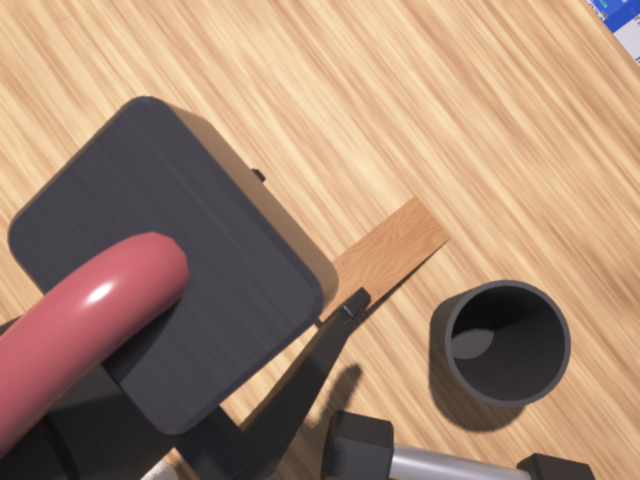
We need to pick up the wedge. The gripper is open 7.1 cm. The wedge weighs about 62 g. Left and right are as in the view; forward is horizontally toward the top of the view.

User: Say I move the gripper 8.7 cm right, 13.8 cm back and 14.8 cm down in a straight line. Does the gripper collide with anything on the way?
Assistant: Yes
